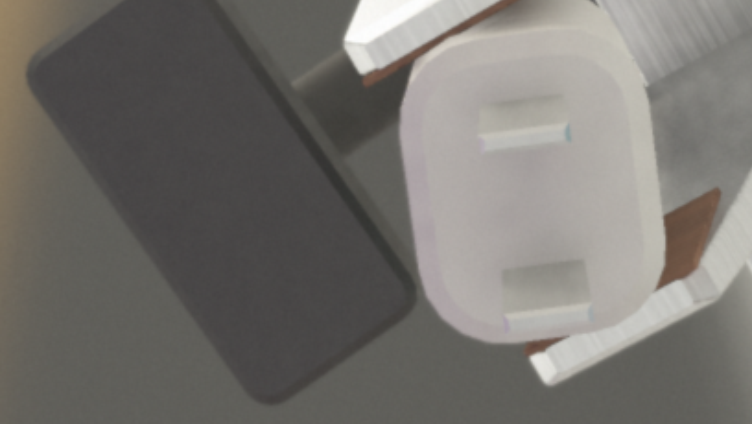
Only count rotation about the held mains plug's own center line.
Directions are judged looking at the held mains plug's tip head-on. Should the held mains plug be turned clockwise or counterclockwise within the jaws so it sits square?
counterclockwise

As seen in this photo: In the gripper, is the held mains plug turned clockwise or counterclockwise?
clockwise

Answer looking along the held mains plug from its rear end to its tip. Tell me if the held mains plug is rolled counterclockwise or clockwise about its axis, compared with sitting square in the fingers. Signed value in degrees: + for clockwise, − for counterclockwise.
-22.8

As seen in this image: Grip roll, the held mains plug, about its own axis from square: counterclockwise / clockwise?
clockwise
